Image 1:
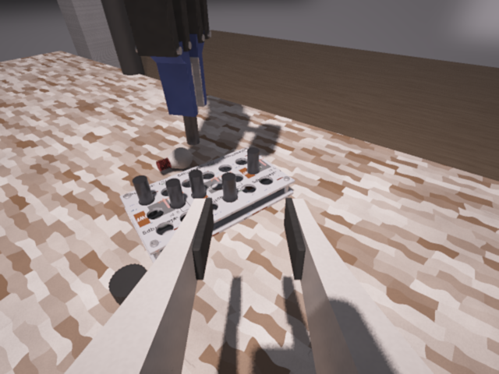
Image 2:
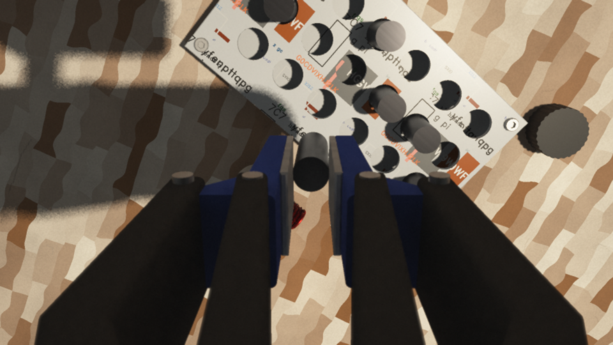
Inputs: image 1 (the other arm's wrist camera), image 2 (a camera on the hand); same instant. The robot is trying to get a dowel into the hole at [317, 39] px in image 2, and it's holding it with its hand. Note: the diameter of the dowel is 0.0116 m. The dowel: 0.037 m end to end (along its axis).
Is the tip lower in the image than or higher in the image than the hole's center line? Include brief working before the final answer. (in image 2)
Tip at (313, 146), hole at (317, 39)
Gap along the axis ≈ 32.5 mm
Pushed straight in, it lands at (312, 128)
Its miss has a component of 88.8 px toward the bottom of the picture
Scale that way ≈ 2.29 px/mm
Offset = 88.8 / 2.29 = 38.8 mm
Answer: Lower

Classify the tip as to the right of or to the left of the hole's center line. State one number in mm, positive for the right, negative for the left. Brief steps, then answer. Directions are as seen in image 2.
Tip at (313, 146), hole at (317, 39)
Gap along the axis ≈ 32.5 mm
Pushed straight in, it lands at (312, 128)
Its miss has a component of 4.3 px to the left
Scale that way ≈ 2.27 px/mm
Offset = 4.3 / 2.27 = 1.9 mm
Answer: -1.9

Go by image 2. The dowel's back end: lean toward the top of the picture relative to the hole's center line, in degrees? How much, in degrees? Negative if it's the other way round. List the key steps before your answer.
Tip at (313, 146)
30 mm back along its center line: (311, 168)
If it were straight, that would be at (313, 169)
The difference has a component of 1.3 px toward the top of the picture
At about 2.92 px/mm, that's 1.3 / 2.92 = 0.4 mm
Its back end leans asin(0.4 / 30) = 1° that way, so its tip points toward the bottom of the picture
Answer: 1
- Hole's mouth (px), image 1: (236, 177)
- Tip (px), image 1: (193, 142)
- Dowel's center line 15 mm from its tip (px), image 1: (191, 126)
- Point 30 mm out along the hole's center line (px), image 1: (234, 150)
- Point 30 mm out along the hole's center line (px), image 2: (318, 42)
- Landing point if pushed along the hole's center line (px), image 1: (198, 171)

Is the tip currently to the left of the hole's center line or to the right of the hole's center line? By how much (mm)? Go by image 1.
35.3 mm left

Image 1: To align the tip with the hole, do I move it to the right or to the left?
Right

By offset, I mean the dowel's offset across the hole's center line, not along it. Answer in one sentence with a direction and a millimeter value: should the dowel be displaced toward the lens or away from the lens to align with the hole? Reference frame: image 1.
It should be displaced 16.3 mm toward the lens.

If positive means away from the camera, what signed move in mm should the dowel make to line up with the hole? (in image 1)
-16.3 mm
